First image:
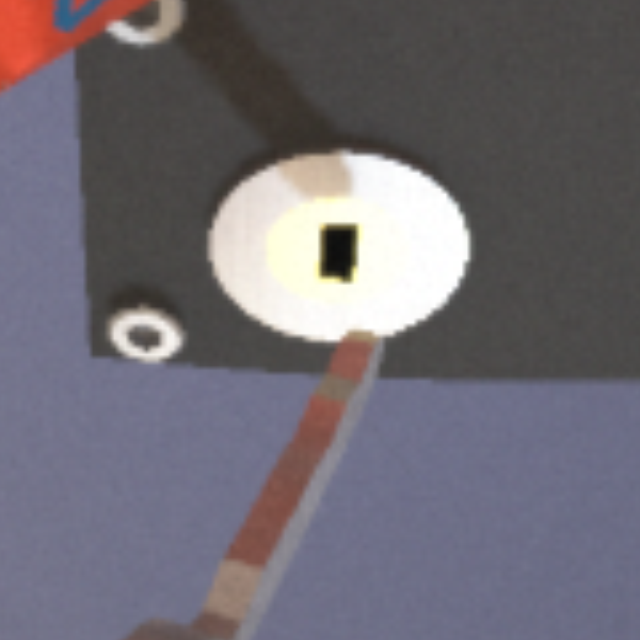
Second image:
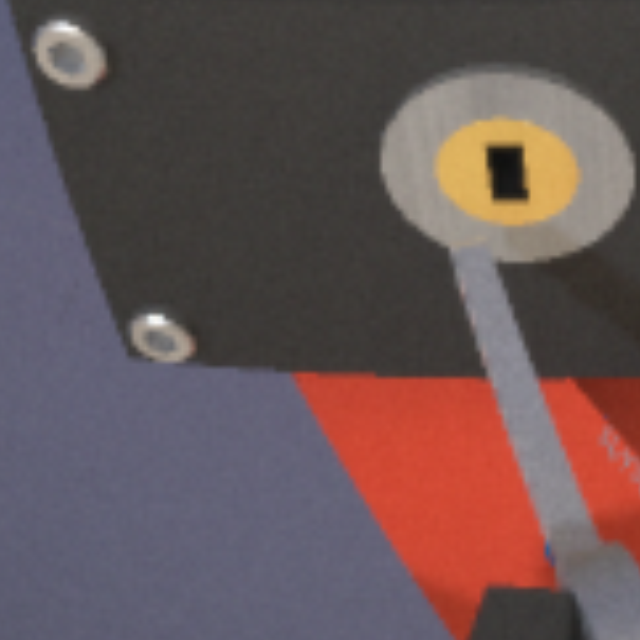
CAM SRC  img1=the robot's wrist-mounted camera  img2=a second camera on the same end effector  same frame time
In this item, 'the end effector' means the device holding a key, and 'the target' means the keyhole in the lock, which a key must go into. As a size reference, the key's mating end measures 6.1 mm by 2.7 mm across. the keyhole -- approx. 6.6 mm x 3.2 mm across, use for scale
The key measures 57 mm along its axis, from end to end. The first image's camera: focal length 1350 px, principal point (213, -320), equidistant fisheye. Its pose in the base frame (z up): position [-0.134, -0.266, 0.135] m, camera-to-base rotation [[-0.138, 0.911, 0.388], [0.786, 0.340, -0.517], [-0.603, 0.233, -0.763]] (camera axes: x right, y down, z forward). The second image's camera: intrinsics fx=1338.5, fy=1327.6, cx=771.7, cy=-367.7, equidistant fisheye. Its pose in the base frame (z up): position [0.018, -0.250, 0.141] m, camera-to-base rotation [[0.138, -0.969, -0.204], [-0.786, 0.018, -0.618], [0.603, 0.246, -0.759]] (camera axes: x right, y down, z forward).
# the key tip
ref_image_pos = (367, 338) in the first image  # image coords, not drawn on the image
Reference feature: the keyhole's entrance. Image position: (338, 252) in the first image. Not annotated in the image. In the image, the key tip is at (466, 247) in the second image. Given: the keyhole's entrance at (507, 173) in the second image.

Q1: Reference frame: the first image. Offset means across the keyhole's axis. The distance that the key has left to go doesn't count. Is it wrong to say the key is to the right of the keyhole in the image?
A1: No
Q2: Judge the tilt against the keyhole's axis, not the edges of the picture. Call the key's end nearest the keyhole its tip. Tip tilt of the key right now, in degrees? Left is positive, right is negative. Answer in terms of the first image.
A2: -17°
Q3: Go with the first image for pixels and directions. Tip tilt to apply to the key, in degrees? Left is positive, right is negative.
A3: +17°
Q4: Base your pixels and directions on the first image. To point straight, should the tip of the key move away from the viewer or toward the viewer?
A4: toward
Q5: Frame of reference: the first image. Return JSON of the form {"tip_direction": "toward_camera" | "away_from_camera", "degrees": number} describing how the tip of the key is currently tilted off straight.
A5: {"tip_direction": "away_from_camera", "degrees": 2}
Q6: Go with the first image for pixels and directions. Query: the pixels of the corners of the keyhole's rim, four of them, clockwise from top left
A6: (321, 222), (360, 224), (354, 281), (317, 279)
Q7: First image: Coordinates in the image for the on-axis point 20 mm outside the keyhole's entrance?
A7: (330, 429)
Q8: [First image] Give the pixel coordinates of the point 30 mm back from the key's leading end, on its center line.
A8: (219, 630)
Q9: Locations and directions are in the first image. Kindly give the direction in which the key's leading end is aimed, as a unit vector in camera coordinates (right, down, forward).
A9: [0.39, -0.26, 0.89]
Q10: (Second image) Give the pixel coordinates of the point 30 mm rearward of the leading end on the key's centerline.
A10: (574, 548)
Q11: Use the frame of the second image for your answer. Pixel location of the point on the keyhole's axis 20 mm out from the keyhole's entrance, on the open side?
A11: (491, 343)
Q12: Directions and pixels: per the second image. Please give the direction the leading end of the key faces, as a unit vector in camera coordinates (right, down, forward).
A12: [-0.39, -0.30, 0.87]
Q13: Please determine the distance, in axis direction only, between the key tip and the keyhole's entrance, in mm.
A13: 10 mm
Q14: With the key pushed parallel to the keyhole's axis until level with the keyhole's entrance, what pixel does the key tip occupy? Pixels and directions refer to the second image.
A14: (476, 169)
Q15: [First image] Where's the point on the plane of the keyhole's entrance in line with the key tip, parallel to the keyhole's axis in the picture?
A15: (368, 257)
